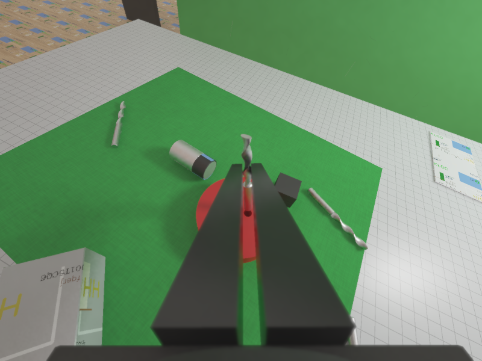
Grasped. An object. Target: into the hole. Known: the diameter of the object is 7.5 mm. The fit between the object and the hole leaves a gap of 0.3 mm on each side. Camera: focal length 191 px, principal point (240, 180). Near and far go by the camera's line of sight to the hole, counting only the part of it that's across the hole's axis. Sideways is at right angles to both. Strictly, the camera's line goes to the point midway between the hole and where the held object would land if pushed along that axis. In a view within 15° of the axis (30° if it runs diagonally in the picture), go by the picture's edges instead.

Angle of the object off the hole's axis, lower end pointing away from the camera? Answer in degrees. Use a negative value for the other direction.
-1
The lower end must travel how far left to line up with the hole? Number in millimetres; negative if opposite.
-1.4
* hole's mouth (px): (247, 212)
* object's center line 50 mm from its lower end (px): (247, 174)
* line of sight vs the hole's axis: 26°
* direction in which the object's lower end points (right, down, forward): [0.04, 0.63, 0.78]
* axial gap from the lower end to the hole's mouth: 4.5 mm
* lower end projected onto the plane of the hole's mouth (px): (247, 210)
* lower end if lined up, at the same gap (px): (248, 211)
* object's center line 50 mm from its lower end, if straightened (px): (258, 179)
